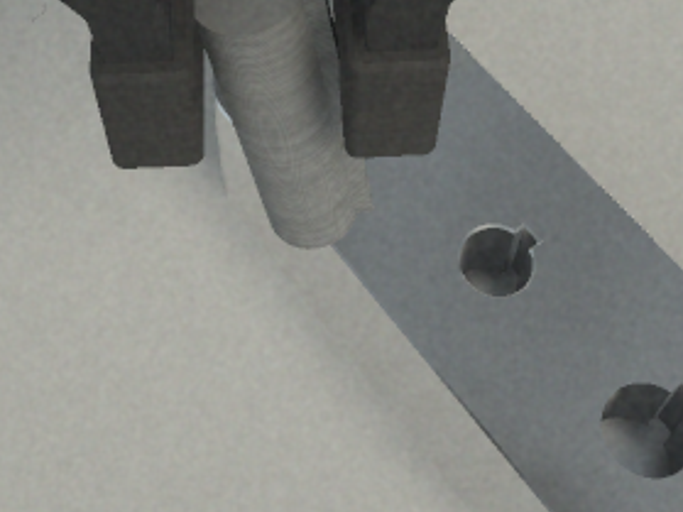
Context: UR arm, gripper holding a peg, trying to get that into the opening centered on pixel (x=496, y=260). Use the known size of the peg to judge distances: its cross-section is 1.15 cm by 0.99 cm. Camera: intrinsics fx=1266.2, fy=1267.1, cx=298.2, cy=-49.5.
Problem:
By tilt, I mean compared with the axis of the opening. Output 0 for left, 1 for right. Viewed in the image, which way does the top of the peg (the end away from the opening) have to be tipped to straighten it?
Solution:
1
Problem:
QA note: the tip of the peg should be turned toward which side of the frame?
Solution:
Left
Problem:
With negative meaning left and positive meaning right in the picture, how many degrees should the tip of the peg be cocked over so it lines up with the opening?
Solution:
-8°
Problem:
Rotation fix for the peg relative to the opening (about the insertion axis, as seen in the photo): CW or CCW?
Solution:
CCW
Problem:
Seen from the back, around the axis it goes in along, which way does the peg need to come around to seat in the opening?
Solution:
Counterclockwise
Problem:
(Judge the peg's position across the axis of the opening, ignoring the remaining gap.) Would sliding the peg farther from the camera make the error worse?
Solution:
No
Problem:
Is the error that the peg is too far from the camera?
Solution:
No
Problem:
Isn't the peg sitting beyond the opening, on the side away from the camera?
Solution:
No
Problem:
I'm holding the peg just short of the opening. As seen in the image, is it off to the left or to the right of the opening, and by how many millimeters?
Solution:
To the left, 23 mm
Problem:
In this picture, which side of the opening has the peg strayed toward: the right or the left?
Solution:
It has strayed toward the left.
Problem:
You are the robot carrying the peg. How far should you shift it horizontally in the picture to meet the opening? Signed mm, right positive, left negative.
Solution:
+23 mm
